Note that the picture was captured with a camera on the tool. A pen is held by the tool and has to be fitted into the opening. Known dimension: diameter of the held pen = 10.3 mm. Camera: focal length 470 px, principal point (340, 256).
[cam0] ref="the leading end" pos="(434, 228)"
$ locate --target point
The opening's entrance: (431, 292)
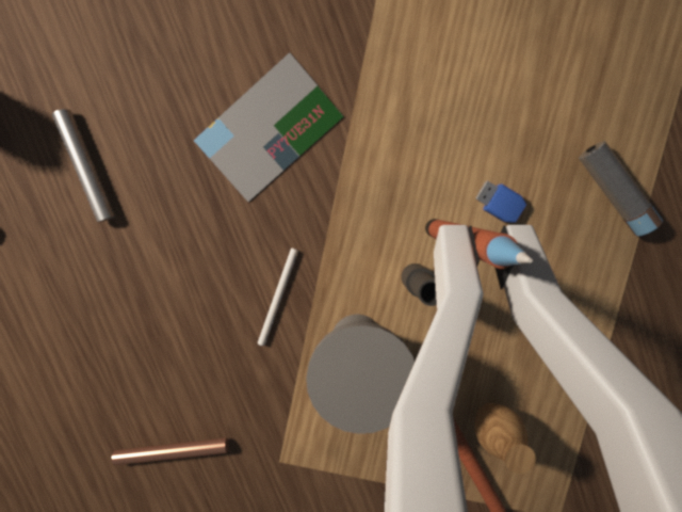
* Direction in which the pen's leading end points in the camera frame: [0.03, -0.11, 0.99]
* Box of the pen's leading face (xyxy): [426, 220, 441, 235]
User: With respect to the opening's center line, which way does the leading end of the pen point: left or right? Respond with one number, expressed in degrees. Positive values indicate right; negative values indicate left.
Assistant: 2
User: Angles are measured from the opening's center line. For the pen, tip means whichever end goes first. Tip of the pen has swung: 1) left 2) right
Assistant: 2
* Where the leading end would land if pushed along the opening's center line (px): (433, 227)
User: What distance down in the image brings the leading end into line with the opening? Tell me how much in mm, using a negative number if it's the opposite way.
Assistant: 37
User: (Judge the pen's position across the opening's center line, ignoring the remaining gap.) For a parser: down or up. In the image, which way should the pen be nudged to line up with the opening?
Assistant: down
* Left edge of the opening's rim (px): (420, 292)
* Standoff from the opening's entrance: 2 mm
